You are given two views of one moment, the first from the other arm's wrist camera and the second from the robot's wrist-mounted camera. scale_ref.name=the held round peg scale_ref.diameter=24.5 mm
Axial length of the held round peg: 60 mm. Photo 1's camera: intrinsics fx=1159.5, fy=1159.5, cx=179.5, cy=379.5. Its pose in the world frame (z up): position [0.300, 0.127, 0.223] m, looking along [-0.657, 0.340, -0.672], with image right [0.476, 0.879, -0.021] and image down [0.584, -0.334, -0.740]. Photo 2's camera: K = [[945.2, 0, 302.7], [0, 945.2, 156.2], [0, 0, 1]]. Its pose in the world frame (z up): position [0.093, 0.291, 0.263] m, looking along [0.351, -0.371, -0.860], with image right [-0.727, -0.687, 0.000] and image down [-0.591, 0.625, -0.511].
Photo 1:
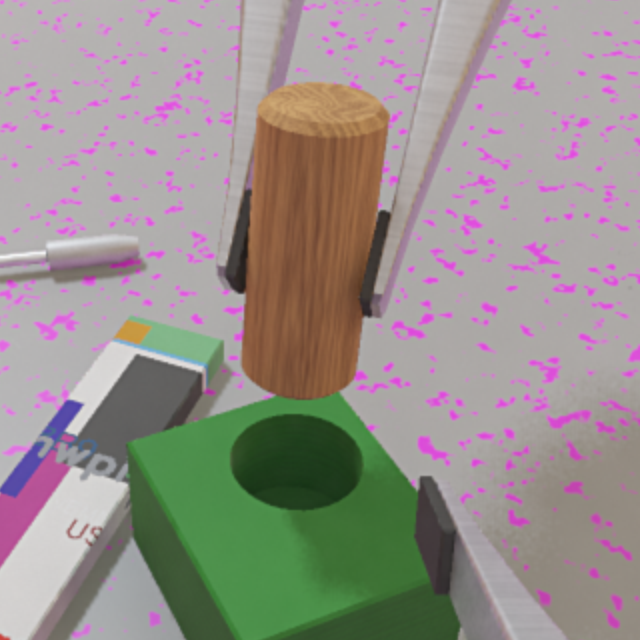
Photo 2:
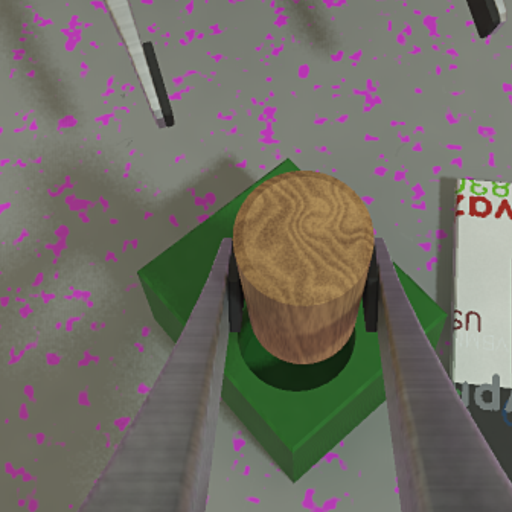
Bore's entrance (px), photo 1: (296, 460)
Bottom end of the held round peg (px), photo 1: (297, 371)
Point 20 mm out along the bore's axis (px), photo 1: (300, 394)
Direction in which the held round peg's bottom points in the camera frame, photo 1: [-0.02, 0.83, 0.56]
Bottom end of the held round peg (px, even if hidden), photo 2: (303, 311)
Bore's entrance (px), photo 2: (296, 333)
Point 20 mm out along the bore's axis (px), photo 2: (296, 303)
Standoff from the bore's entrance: 23 mm
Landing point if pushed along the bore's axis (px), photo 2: (303, 346)
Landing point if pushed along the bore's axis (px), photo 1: (292, 448)
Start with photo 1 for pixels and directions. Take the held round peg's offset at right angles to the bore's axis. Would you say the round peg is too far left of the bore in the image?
Yes
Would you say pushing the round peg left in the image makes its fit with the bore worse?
Yes
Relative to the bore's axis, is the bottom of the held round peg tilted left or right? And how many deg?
Left, 2 degrees
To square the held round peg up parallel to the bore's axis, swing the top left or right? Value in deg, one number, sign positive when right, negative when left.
-2
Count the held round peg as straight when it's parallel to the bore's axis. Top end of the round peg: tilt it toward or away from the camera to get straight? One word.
toward
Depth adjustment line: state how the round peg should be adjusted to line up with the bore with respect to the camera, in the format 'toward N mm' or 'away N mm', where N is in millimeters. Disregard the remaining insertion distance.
toward 4 mm
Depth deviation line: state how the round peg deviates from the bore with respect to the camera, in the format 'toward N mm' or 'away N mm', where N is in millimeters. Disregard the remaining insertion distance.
away 4 mm
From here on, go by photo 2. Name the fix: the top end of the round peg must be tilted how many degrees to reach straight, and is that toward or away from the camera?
9 degrees away from the camera
